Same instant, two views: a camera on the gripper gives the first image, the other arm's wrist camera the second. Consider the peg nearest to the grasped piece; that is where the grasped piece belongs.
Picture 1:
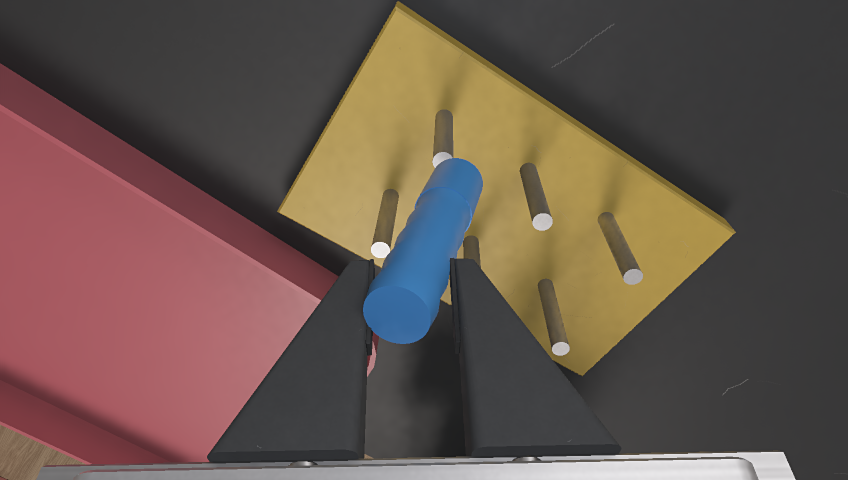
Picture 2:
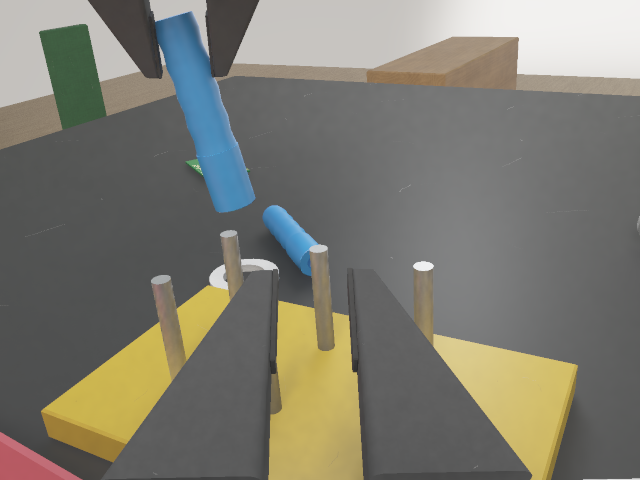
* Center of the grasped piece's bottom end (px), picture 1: (457, 182)
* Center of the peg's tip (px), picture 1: (443, 161)
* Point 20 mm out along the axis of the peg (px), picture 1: (442, 189)
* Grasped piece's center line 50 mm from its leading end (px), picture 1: (419, 266)
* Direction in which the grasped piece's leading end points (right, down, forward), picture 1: [0.23, -0.45, 0.86]
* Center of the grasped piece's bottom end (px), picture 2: (235, 204)
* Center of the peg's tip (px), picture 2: (228, 233)
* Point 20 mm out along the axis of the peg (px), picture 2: (221, 185)
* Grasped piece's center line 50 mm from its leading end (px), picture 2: (191, 74)
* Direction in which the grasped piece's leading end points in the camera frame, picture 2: [0.26, 0.89, 0.38]
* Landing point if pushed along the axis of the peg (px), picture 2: (239, 234)
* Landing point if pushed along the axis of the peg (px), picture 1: (456, 165)
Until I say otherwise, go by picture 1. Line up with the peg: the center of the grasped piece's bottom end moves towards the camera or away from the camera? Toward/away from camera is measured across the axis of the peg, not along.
Towards
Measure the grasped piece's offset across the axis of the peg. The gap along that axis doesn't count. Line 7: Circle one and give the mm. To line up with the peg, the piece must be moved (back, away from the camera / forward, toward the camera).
Forward, toward the camera, 1.4 mm
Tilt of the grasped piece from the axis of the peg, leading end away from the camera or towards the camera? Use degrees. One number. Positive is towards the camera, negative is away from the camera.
-3
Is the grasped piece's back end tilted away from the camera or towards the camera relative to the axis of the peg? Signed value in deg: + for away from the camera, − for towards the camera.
-3
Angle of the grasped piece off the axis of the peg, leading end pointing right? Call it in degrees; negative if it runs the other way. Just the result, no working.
11
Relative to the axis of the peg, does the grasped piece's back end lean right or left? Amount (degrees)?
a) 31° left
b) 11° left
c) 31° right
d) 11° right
b
